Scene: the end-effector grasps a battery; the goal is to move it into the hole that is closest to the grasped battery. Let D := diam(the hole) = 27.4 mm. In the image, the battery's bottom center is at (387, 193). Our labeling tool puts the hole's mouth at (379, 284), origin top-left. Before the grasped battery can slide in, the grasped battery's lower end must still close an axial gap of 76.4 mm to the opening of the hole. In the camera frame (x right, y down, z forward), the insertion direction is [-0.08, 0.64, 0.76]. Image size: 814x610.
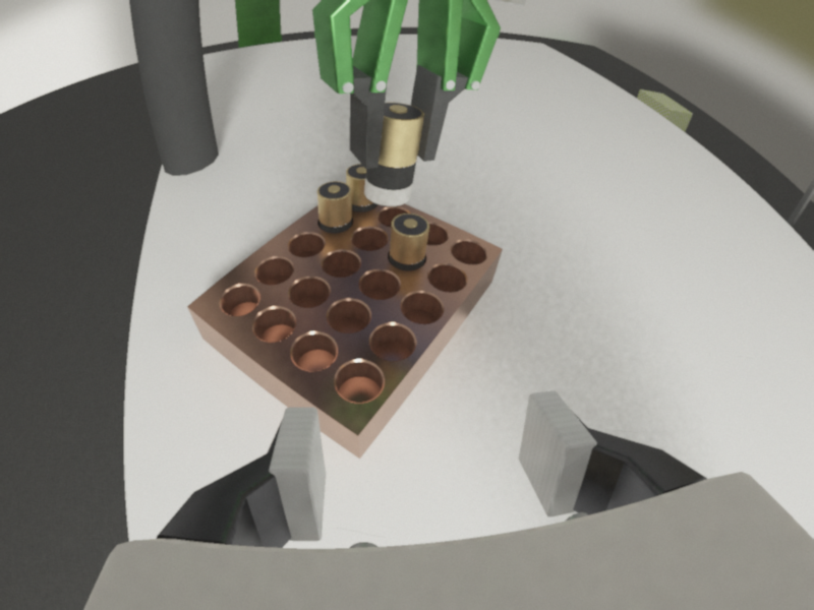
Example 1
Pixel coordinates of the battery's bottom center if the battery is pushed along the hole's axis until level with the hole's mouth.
(382, 286)
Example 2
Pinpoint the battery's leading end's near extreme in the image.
(387, 206)
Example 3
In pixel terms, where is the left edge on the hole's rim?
(360, 283)
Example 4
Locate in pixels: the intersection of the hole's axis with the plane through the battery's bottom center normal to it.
(384, 191)
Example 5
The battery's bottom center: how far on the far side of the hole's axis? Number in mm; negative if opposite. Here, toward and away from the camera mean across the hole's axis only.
-1.9
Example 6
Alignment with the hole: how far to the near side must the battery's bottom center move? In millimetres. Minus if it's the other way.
-1.9
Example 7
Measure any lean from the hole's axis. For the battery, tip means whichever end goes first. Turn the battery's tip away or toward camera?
away
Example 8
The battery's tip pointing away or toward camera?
toward
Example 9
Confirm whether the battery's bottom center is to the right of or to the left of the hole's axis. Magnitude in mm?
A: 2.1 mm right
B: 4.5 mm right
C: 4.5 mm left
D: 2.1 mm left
A
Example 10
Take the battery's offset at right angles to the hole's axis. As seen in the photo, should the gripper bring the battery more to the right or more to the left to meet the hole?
It should bring it more to the left.
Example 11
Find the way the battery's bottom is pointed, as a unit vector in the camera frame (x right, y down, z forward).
[-0.13, 0.68, 0.72]
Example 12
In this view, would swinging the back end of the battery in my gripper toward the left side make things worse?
No
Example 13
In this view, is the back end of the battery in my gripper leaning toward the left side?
No
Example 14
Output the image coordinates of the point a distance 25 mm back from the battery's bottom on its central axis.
(392, 154)
